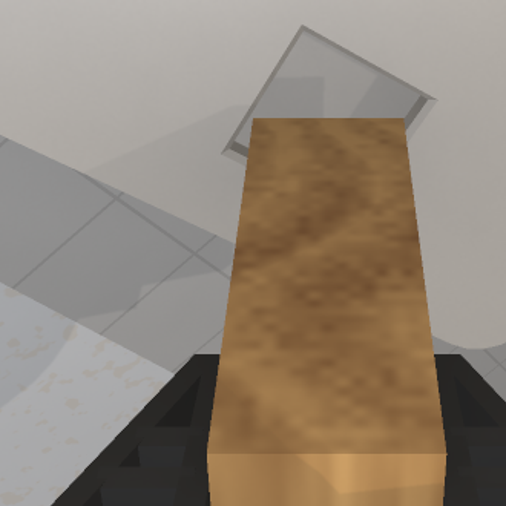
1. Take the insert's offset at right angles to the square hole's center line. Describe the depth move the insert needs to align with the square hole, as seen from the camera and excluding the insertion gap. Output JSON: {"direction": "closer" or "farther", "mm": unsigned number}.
{"direction": "closer", "mm": 5}
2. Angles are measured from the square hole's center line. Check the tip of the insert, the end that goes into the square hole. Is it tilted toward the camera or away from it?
Away from it
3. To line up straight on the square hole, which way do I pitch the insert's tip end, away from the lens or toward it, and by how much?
Toward the lens, 2°
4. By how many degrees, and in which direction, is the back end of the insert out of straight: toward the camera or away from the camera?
2°, toward the camera
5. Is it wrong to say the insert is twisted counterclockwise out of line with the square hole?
No
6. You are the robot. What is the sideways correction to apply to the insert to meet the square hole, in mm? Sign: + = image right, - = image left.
+2 mm
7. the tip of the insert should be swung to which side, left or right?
left
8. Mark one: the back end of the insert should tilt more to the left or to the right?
right
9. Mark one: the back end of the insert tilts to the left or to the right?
left
